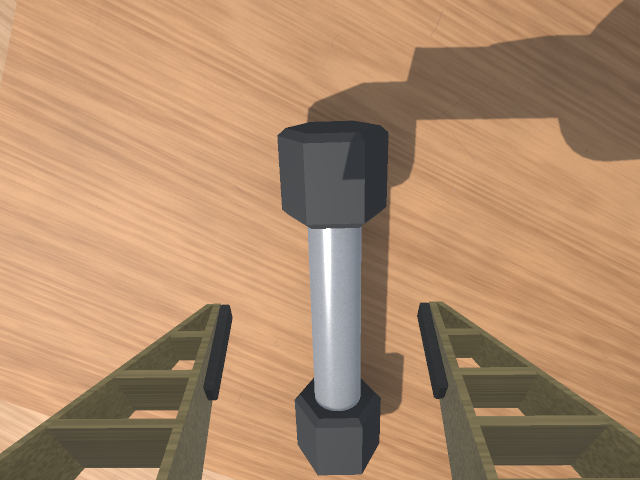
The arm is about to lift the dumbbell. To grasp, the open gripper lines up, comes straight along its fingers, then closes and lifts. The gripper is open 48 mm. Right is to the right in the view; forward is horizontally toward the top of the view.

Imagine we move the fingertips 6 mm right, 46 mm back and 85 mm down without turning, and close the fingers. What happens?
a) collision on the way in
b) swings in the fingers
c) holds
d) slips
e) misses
c
